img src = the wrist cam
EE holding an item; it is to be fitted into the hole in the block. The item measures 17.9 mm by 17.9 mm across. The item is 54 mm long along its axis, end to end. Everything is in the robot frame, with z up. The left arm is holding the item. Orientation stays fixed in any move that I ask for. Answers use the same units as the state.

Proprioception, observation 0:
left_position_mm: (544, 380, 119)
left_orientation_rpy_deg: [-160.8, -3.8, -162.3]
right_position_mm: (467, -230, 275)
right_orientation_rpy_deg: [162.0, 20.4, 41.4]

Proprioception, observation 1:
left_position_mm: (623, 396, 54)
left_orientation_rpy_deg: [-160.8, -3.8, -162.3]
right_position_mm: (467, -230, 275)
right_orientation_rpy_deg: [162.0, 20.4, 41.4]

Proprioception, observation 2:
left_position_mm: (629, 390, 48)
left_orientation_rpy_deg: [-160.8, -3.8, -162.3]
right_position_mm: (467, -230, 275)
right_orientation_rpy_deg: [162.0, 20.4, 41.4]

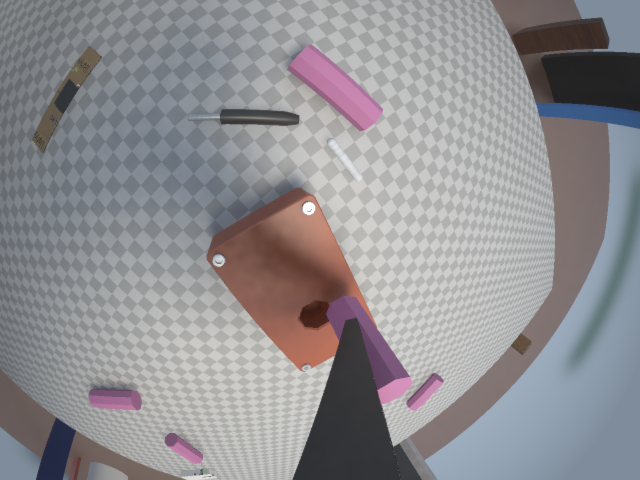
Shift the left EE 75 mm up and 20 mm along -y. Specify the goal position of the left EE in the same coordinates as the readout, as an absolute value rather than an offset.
(629, 370, 123)

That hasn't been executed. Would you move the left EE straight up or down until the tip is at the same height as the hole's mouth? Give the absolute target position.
(629, 390, 36)
